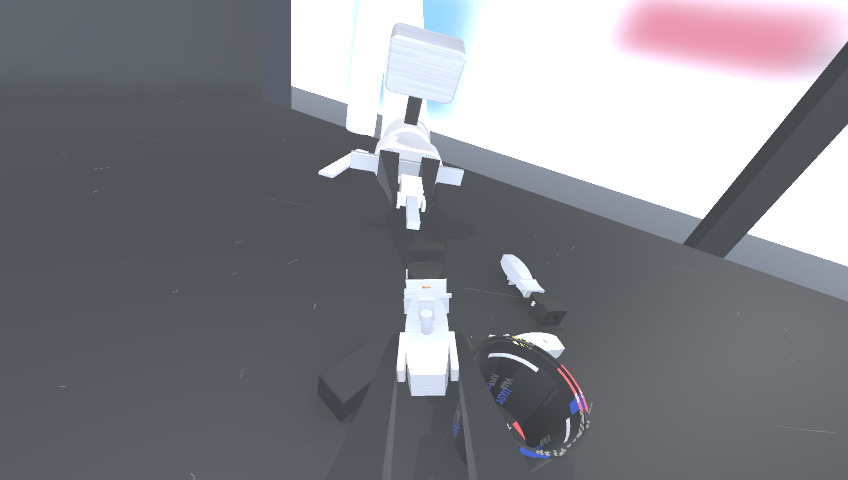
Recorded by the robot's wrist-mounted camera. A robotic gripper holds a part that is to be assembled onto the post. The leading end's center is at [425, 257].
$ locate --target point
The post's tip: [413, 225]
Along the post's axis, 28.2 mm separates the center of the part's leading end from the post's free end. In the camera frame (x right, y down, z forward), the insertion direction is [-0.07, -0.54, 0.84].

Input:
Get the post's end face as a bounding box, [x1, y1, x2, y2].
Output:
[406, 221, 420, 230]

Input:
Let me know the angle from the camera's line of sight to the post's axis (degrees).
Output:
30

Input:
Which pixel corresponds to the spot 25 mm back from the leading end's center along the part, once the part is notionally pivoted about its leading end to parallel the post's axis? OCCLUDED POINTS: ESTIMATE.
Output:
[430, 291]

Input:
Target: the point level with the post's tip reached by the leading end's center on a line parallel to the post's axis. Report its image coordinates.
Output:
[421, 228]

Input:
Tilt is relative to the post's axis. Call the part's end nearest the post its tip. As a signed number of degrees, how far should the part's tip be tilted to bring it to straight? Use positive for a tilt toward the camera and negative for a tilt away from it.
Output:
+7°

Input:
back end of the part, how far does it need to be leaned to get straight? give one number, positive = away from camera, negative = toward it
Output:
+7°

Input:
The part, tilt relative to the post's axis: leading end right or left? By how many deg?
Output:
3 degrees right

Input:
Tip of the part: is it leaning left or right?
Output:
Right.

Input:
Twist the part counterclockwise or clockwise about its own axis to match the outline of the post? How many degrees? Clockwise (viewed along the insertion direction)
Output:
12 degrees clockwise

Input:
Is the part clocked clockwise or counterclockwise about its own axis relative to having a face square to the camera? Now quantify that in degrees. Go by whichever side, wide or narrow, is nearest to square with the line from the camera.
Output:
0 degrees

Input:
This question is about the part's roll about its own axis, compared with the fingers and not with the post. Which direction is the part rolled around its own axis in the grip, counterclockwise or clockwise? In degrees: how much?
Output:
0 degrees

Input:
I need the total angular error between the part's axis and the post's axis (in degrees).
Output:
8
